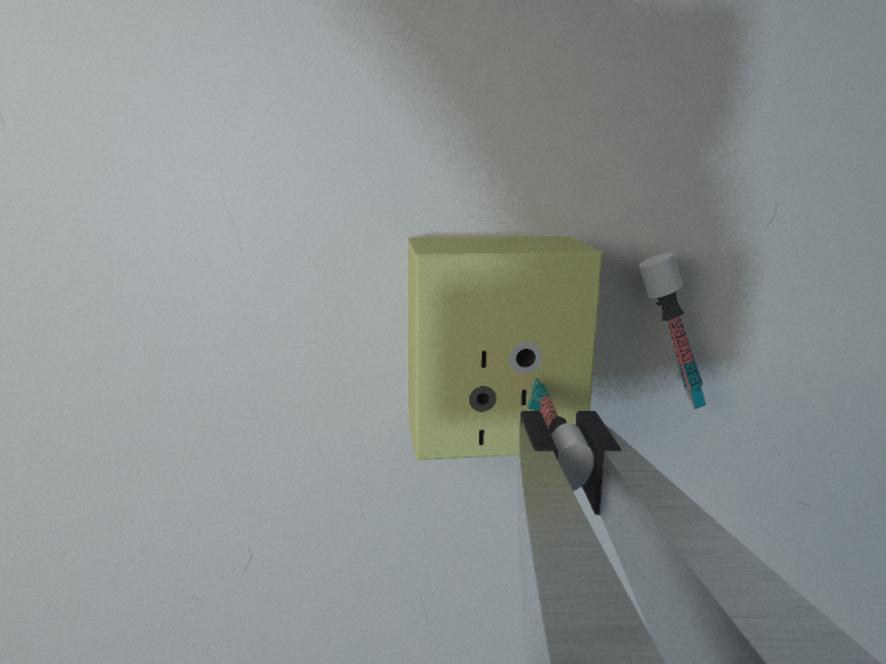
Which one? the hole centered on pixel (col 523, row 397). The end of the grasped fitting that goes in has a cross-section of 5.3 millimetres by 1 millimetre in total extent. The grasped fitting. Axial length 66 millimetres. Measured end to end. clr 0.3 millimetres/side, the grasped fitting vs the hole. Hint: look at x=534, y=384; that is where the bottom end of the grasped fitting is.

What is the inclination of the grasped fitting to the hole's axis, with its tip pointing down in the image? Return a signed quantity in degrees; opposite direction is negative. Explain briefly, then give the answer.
Tip at x=534, y=384
50 mm back along its center line: x=561, y=441
If it were straight, that would be at x=580, y=450
The difference has a component of 9.3 px up in the image
At about 3.32 px/mm, that's 9.3 / 3.32 = 2.8 mm
Its tail end leans asin(2.8 / 50) = 3° that way, so its tip points down in the image
Final answer: 3
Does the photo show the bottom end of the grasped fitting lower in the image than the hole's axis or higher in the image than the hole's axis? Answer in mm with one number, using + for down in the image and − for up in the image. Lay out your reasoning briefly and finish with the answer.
Tip at x=534, y=384, hole at x=523, y=397
Gap along the axis ≈ 1.3 mm
Pushed straight in, it lands at x=533, y=383
Its miss has a component of 13.7 px up in the image
Scale that way ≈ 2.67 px/mm
Offset = 13.7 / 2.67 = 5.1 mm
Final answer: -5.1
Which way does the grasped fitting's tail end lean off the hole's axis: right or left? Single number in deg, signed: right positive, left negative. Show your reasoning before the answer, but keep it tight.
Tip at x=534, y=384
50 mm back along its center line: x=561, y=441
If it were straight, that would be at x=580, y=450
The difference has a component of 19.6 px left
At about 3.55 px/mm, that's 19.6 / 3.55 = 5.5 mm
Its tail end leans asin(5.5 / 50) = 6° that way, so its tip points right
Final answer: -6
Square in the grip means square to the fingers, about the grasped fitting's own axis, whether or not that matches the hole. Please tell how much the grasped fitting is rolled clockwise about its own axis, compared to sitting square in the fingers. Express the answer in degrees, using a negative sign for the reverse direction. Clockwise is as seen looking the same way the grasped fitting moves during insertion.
17
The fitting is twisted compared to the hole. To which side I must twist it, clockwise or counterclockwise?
Counterclockwise
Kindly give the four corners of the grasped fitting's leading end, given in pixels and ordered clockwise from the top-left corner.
x=536, y=377, x=538, y=378, x=533, y=392, x=530, y=391
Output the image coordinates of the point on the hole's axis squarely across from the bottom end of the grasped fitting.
x=524, y=398
